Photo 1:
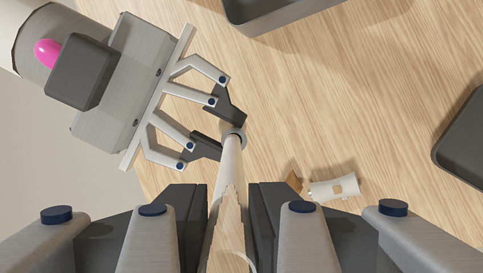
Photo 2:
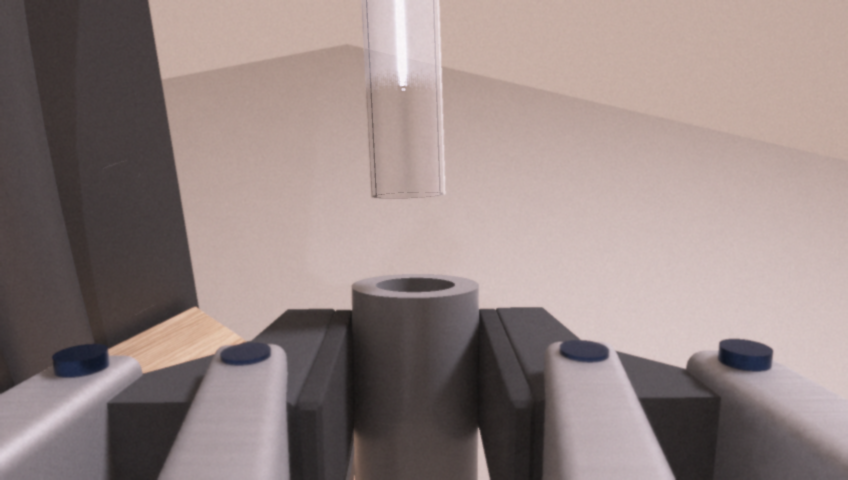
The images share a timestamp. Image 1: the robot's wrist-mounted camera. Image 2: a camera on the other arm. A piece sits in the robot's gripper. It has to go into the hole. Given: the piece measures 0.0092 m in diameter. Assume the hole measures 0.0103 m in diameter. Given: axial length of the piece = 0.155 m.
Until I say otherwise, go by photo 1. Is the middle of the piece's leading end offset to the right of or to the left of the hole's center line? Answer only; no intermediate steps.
Left

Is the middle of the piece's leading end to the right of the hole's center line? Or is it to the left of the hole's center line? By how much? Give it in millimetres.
1.2 mm left

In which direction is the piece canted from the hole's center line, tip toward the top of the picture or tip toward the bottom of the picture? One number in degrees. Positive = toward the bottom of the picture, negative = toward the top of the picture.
3

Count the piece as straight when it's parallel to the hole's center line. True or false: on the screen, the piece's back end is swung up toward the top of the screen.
True

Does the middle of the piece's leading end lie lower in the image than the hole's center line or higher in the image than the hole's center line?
Higher

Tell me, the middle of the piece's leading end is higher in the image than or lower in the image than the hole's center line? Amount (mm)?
1.5 mm higher
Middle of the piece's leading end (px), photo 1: [232, 141]
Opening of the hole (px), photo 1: [234, 140]
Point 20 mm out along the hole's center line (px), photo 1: [234, 147]
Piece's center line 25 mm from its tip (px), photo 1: [232, 148]
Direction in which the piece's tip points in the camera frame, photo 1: [-0.02, -0.12, 0.99]
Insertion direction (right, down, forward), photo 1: [-0.04, -0.17, 0.98]
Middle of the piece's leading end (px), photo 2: [408, 195]
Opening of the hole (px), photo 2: [415, 284]
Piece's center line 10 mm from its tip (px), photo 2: [404, 113]
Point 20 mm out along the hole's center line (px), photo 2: [414, 128]
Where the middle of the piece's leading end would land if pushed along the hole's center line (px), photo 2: [408, 287]
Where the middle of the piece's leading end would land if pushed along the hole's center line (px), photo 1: [232, 138]

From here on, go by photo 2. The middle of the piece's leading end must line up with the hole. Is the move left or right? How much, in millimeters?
0.8 mm right

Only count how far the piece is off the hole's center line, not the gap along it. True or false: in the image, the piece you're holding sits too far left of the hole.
True
